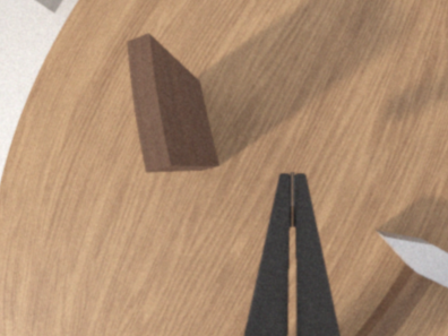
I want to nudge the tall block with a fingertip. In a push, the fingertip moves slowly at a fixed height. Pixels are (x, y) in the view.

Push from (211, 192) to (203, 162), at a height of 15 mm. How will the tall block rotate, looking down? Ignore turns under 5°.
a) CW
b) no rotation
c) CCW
b
